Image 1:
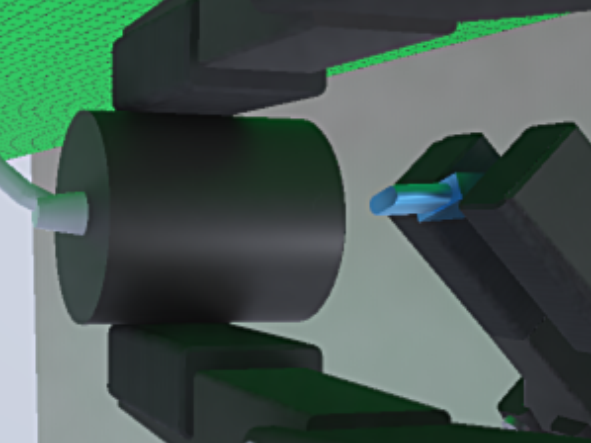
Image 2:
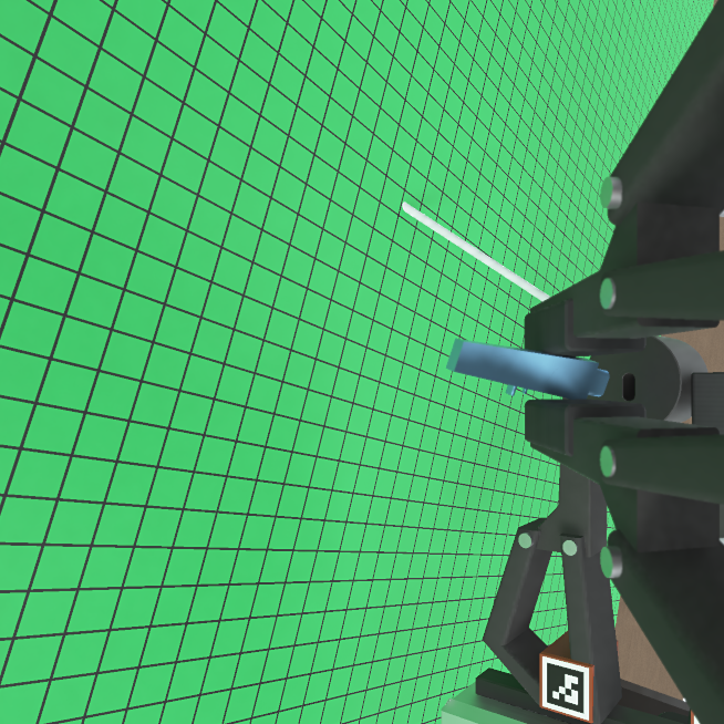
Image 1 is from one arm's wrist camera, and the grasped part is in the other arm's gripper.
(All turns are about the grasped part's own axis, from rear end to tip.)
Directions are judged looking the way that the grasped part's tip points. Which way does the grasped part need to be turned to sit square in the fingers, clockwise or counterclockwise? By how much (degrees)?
Counterclockwise, 19°

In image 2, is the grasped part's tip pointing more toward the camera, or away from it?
Away

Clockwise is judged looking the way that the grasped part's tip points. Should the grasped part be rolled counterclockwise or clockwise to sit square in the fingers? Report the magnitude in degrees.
Counterclockwise, 19°

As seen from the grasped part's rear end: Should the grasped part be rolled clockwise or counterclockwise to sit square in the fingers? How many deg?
Counterclockwise, 19°
